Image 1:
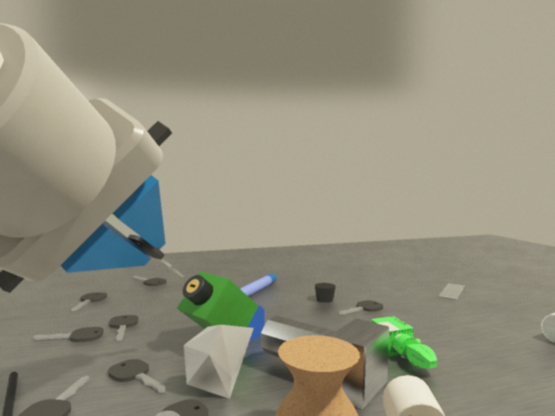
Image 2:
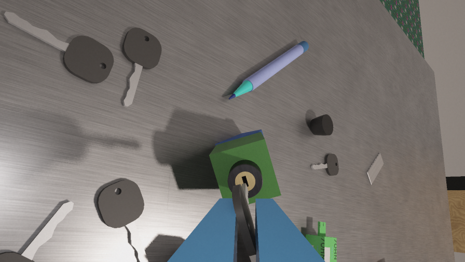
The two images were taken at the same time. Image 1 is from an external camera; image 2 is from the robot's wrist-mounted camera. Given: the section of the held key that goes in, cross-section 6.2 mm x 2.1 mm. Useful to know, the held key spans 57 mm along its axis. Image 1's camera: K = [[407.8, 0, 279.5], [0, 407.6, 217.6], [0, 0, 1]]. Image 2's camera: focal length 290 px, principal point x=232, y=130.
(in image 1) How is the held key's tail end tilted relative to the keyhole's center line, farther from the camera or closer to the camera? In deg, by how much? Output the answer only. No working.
0 deg
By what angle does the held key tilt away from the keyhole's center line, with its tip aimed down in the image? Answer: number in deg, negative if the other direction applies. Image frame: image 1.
0
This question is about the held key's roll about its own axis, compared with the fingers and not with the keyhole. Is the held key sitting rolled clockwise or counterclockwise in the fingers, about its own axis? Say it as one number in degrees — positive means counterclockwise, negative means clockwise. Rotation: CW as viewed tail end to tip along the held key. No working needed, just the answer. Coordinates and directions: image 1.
+16
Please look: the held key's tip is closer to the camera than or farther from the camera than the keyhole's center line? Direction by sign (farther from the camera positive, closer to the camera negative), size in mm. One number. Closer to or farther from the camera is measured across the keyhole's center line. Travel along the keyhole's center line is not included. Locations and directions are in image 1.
0.0
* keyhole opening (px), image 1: x=192, y=285
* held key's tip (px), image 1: x=183, y=278
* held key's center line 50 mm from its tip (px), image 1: x=140, y=242
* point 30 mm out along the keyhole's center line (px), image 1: x=168, y=266
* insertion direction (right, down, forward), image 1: [0.47, 0.61, 0.64]
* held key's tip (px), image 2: x=245, y=187
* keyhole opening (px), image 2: x=245, y=181
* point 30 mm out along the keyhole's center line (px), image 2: x=245, y=197
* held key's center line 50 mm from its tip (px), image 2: x=245, y=224
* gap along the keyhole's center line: 11.8 mm
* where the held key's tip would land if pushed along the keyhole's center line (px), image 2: x=245, y=181
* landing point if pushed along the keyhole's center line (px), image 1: x=192, y=285
